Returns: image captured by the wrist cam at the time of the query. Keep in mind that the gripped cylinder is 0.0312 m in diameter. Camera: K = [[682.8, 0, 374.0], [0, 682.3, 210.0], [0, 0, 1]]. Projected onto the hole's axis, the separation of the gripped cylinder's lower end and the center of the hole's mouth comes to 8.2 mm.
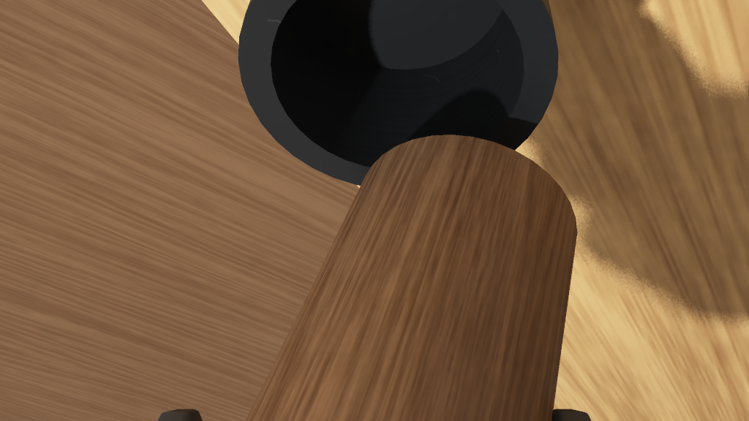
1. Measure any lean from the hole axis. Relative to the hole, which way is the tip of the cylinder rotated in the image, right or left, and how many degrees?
Right, 13 degrees
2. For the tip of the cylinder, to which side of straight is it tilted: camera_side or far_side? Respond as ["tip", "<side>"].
["tip", "far_side"]
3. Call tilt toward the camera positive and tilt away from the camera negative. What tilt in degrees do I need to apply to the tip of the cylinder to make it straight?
+4°
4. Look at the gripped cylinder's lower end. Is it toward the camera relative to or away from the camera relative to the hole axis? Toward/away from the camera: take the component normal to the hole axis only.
Away
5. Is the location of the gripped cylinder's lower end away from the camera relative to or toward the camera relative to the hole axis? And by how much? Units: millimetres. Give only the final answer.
Away, 19.2 mm
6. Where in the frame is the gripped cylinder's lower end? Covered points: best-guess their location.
(463, 224)
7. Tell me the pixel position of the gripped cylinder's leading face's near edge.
(471, 136)
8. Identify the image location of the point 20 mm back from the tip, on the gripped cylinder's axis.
(429, 334)
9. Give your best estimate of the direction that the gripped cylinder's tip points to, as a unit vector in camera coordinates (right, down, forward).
[0.30, -0.66, 0.69]
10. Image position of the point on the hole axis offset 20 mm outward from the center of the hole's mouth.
(387, 187)
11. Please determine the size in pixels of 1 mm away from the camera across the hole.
6.2
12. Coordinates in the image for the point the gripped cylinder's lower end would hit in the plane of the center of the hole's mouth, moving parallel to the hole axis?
(462, 183)
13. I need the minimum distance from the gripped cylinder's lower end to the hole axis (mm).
21.4 mm
